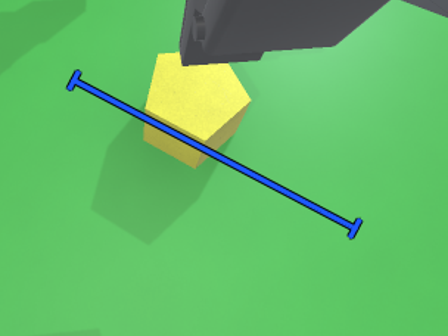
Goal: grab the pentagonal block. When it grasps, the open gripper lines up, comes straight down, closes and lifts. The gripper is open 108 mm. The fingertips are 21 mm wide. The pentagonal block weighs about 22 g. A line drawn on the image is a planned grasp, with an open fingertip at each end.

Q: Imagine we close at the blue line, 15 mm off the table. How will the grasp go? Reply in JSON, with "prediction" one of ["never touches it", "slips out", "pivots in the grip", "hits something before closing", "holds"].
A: {"prediction": "holds"}
